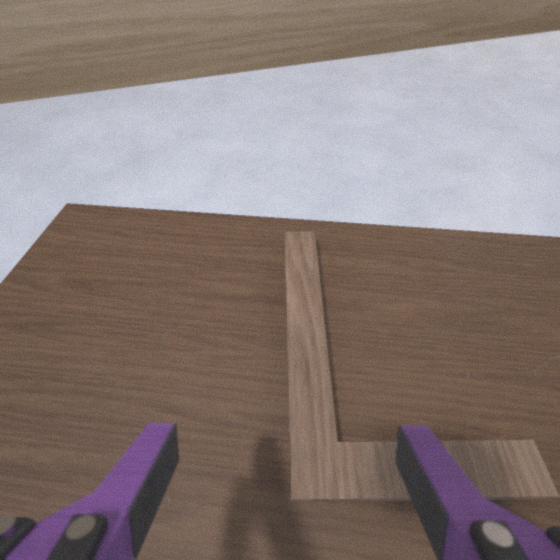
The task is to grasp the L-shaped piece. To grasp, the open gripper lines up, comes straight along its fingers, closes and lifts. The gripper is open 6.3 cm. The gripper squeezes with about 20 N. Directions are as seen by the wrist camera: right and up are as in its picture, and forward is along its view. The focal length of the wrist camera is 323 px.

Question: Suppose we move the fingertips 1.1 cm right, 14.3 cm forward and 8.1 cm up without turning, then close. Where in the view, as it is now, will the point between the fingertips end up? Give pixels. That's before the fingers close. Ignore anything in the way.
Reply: (297, 233)

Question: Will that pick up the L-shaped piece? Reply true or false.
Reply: true
